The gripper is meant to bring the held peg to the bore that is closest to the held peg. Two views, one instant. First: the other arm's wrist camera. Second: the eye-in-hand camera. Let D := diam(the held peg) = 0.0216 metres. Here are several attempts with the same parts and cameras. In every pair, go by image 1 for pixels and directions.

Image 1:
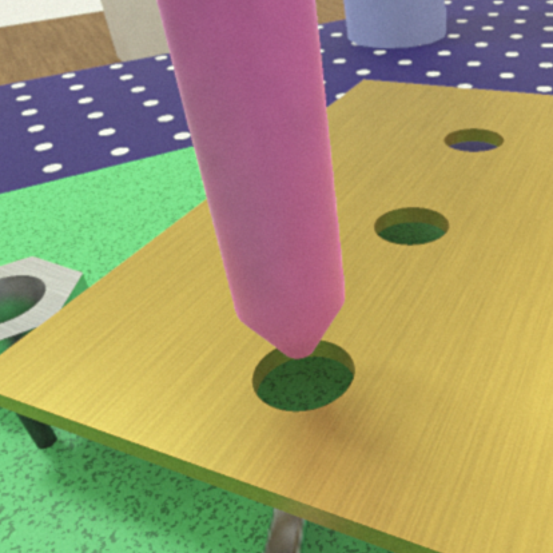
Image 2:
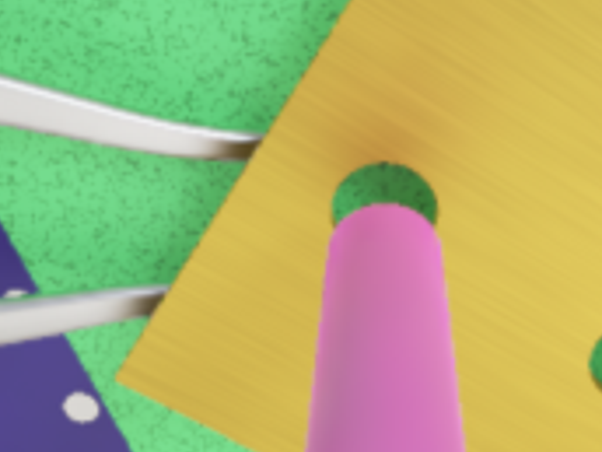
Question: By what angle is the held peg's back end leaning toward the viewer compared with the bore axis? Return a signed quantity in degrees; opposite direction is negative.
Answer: 0.0
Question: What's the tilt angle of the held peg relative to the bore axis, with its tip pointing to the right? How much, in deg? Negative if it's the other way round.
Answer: 0.0
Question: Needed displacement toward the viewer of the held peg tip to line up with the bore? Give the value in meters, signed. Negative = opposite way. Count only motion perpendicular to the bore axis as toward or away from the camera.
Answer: 0.0000
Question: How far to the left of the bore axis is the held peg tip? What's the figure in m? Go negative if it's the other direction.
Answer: 0.0000

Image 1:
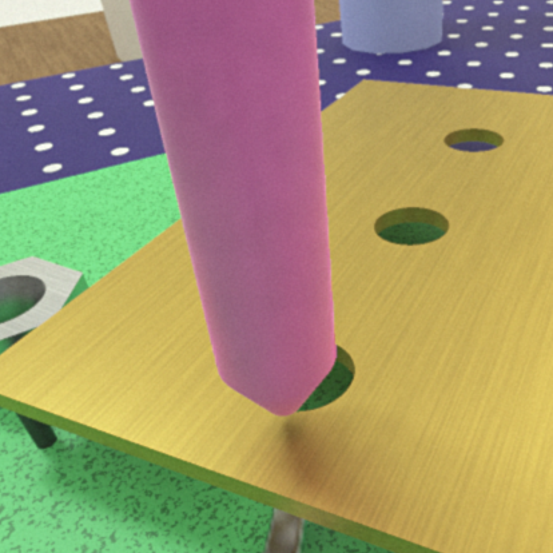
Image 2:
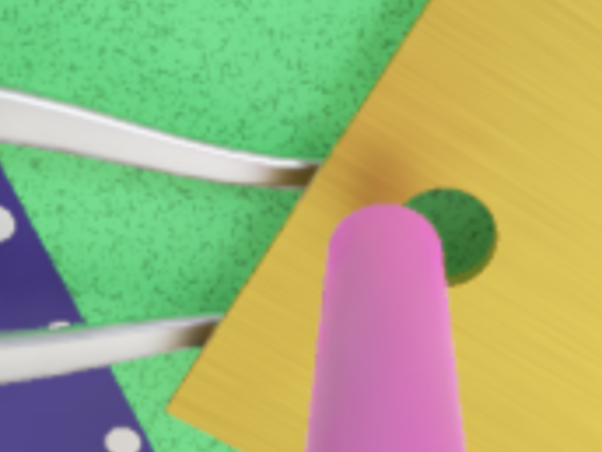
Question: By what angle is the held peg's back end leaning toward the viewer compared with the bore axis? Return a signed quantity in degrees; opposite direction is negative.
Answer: 0.7
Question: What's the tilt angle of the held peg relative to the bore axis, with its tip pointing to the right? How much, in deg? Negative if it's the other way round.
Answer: -2.5
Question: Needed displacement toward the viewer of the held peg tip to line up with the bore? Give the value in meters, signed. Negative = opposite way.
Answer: -0.0117
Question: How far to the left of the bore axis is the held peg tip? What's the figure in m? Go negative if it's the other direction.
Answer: 0.0051

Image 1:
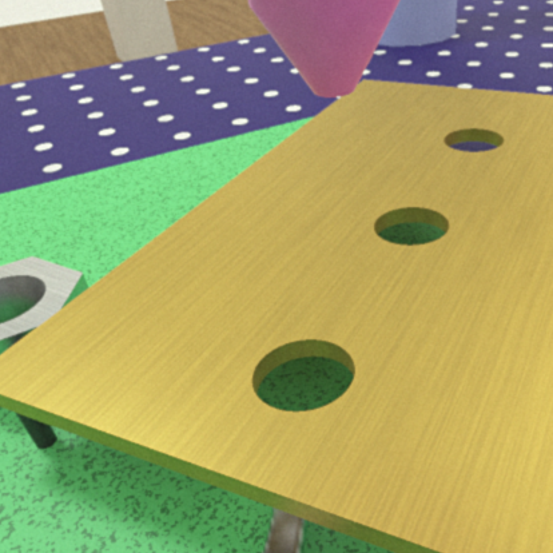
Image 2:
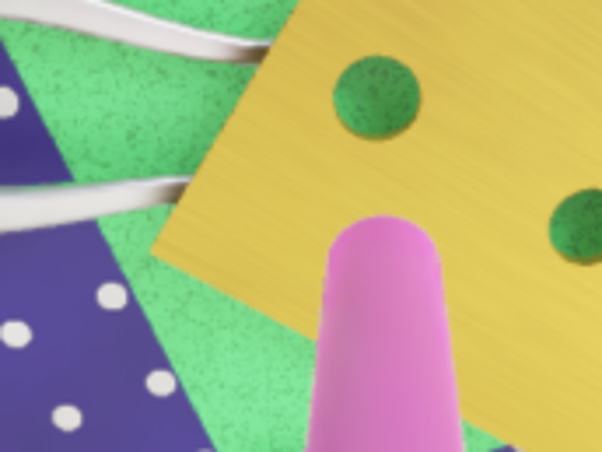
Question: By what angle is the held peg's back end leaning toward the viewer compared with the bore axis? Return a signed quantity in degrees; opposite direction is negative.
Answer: 2.2
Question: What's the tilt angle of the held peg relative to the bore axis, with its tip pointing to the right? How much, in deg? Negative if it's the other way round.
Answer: 0.0
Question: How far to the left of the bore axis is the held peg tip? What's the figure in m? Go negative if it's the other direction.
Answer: -0.0123

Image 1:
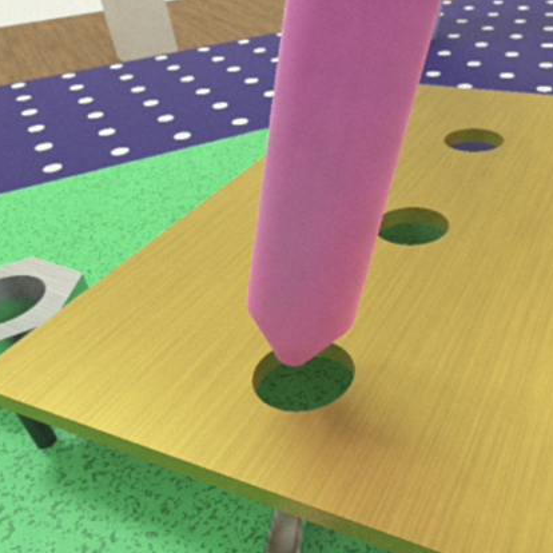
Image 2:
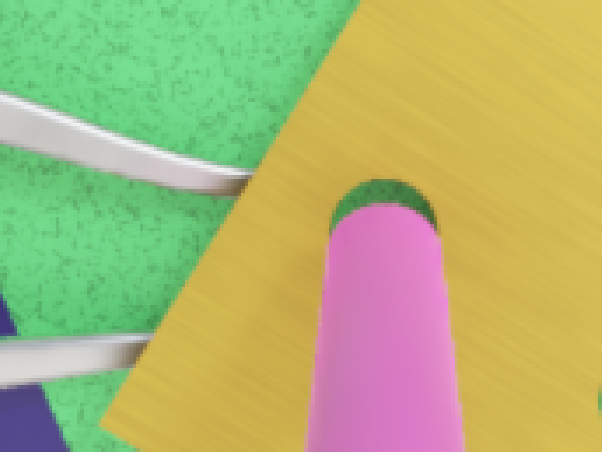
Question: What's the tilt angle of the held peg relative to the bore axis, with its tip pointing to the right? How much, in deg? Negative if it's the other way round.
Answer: -16.4
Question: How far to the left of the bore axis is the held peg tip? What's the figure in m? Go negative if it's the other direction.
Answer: 0.0018

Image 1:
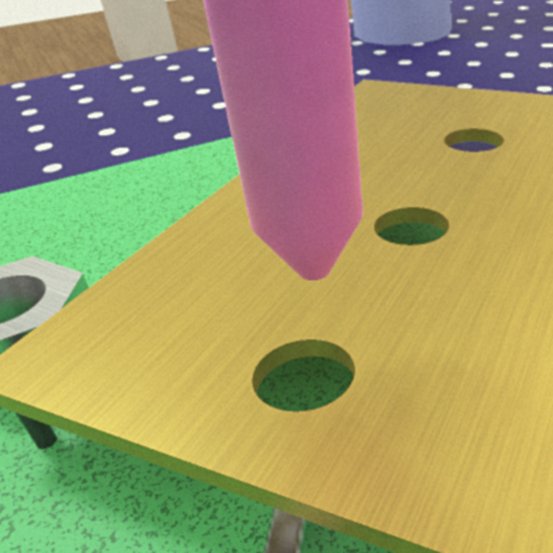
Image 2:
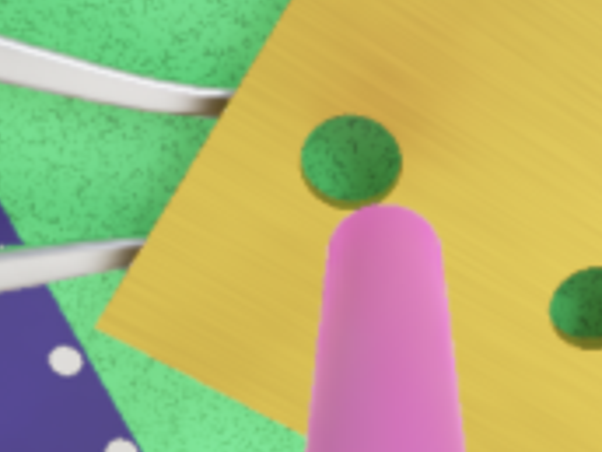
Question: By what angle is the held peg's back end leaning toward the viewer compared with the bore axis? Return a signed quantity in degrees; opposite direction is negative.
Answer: 0.0
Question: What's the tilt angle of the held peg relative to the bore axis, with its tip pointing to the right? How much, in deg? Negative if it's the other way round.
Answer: 0.0
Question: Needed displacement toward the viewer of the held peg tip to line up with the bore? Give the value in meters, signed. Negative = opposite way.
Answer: 0.0071
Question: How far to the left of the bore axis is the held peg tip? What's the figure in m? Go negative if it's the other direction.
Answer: -0.0056
